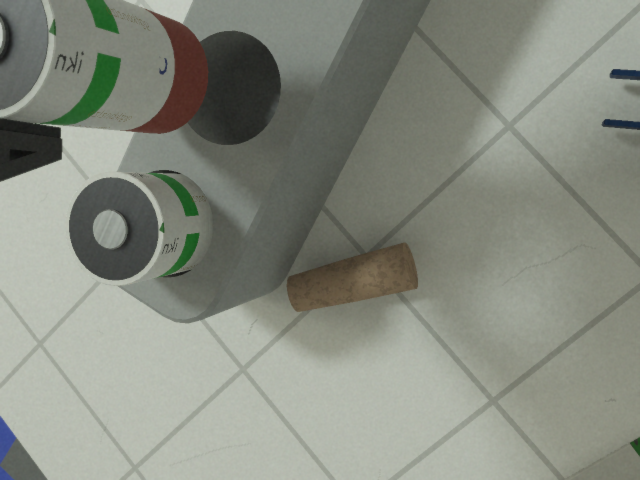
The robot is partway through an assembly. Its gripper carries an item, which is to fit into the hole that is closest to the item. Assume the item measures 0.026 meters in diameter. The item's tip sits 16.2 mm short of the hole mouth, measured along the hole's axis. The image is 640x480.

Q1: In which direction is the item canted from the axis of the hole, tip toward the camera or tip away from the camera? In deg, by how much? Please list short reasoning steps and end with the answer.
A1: If it were straight, the item would be seen about 32° from end-on
It's seen about 33° from end-on
Its back end leans 33 - 32 = 1° away from the camera, so its tip points toward the camera
So: 1° toward

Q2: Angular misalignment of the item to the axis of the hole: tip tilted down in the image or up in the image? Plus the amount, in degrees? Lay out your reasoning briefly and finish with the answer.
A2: Tip at (158, 76)
30 mm back along its center line: (70, 56)
If it were straight, that would be at (73, 51)
The difference has a component of 4.8 px down in the image
At about 5.44 px/mm, that's 4.8 / 5.44 = 0.9 mm
Its back end leans asin(0.9 / 30) = 2° that way, so its tip points up in the image
So: 2° up

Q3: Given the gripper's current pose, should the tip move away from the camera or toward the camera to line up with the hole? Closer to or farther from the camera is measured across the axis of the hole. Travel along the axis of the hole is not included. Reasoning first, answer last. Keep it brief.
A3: Tip at (158, 76), hole at (228, 88)
Gap along the axis ≈ 16.2 mm
Pushed straight in, it lands at (192, 86)
Its miss has a component of 35.3 px away from the camera
Scale that way ≈ 3.66 px/mm
Offset = 35.3 / 3.66 = 9.6 mm
So: toward
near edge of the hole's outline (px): (278, 103)
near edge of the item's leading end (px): (207, 91)
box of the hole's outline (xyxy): [178, 30, 280, 144]
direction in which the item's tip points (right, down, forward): [0.33, -0.10, 0.94]
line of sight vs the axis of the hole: 26°
